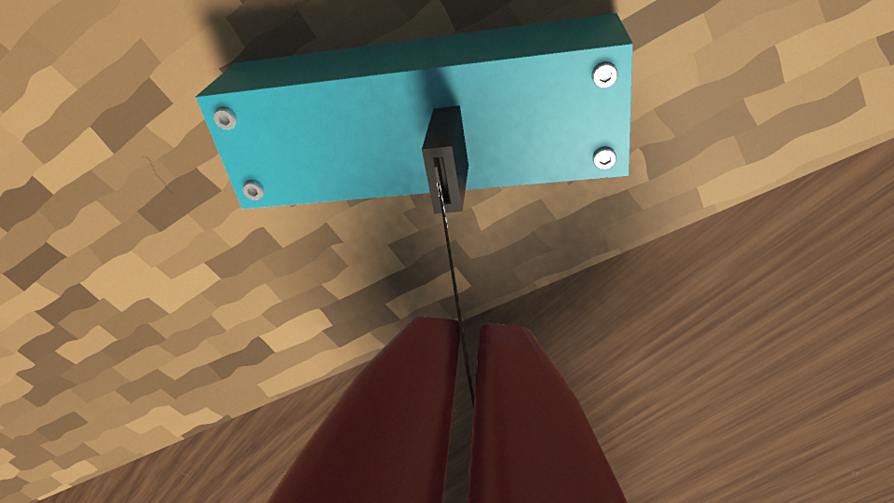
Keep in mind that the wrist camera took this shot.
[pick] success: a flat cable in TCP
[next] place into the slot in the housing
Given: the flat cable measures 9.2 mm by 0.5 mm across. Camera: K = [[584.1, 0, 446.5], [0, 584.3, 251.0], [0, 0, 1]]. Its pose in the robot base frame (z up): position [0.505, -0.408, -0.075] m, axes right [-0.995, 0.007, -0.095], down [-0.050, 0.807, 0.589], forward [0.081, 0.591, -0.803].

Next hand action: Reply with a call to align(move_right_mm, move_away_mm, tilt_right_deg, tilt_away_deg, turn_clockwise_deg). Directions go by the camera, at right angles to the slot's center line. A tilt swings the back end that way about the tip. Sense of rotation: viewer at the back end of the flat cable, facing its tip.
align(0.9, 2.6, -10, 4, 0)
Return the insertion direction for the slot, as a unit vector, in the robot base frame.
[0.00, 0.00, -1.00]
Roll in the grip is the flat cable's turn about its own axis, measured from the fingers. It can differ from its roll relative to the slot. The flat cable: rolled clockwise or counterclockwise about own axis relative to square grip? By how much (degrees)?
counterclockwise, 11.1°
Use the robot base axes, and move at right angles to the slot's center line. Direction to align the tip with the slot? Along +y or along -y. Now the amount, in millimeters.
+y, 3 mm
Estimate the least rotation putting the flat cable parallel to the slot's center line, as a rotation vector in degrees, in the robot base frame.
[-2, 10, 0]
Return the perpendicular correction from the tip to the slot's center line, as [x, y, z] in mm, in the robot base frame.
[-0.4, 2.7, 0.0]
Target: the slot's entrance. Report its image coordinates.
(442, 181)
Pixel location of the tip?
(438, 179)
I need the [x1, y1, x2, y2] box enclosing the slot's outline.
[435, 158, 449, 203]
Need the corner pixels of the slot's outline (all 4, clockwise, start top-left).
(435, 159), (441, 158), (449, 202), (443, 203)
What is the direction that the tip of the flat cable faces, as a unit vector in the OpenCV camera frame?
[-0.08, -0.56, 0.82]
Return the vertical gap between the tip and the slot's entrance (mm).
4 mm
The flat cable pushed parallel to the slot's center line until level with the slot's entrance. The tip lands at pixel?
(440, 169)
